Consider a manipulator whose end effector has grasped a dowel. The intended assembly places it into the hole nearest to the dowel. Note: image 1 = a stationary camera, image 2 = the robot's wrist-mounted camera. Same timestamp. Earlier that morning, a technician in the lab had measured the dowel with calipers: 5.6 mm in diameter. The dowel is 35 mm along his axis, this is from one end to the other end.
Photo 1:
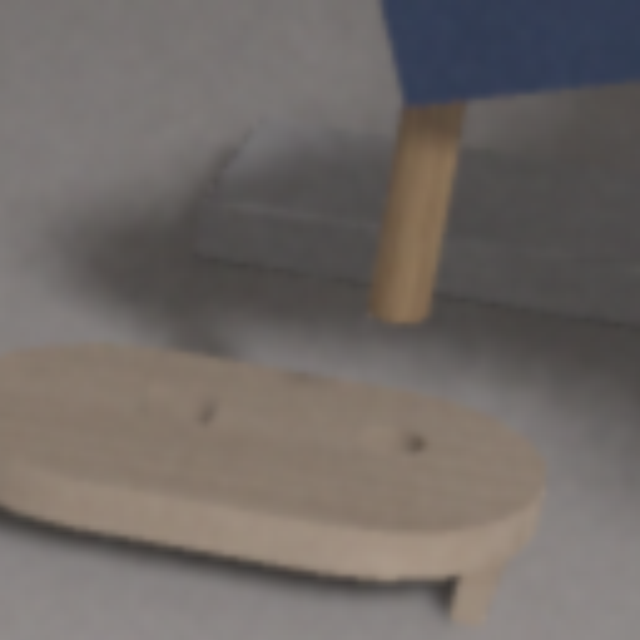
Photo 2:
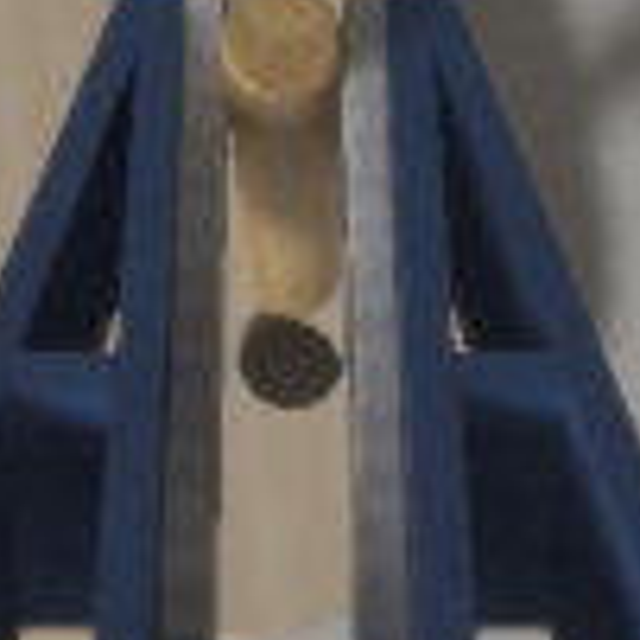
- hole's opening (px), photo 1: [391, 440]
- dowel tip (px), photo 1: [397, 312]
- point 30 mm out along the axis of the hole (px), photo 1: [455, 113]
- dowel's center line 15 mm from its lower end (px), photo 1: [426, 147]
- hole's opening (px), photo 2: [291, 354]
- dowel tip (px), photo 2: [293, 267]
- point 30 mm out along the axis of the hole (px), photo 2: [301, 196]
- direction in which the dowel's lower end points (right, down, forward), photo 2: [0.02, 0.51, 0.86]
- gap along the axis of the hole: 11.9 mm
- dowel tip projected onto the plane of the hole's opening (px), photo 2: [289, 325]
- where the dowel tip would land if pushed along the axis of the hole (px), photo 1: [373, 436]

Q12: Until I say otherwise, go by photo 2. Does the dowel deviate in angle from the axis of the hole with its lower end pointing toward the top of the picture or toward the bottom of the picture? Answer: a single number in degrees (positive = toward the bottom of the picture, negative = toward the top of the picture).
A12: 0

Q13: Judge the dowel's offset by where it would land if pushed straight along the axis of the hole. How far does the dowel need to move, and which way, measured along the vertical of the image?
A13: 1.8 mm toward the bottom

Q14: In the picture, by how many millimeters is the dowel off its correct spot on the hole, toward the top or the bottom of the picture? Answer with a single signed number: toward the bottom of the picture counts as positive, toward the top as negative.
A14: -1.8 mm

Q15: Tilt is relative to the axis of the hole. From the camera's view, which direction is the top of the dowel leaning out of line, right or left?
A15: Left

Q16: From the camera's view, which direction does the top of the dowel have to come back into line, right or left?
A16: Right
